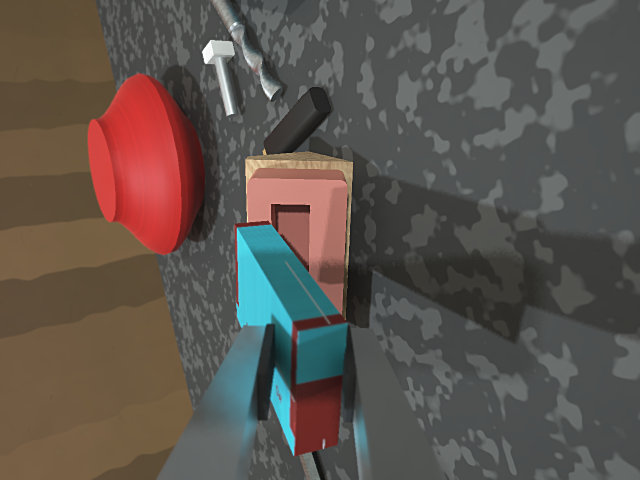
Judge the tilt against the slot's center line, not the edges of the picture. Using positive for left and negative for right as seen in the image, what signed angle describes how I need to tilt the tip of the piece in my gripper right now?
-20.8°
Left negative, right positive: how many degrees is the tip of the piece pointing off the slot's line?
-20.8°
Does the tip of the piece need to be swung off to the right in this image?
Yes.
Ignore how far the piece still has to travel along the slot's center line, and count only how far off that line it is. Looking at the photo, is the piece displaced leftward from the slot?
Yes
